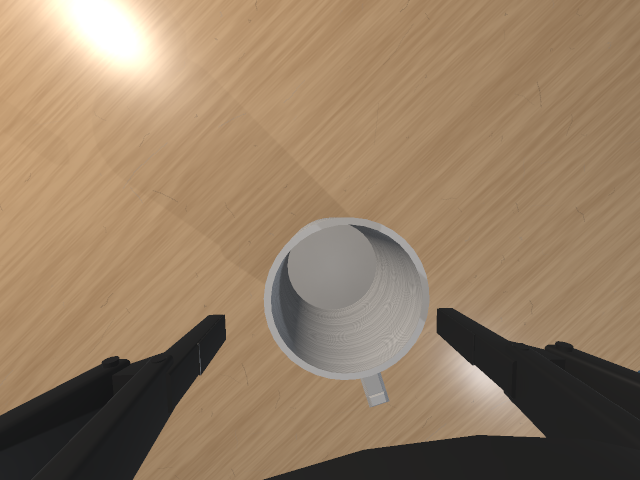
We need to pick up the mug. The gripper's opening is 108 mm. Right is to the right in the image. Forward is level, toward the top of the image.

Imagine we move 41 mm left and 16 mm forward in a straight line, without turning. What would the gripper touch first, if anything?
The mug
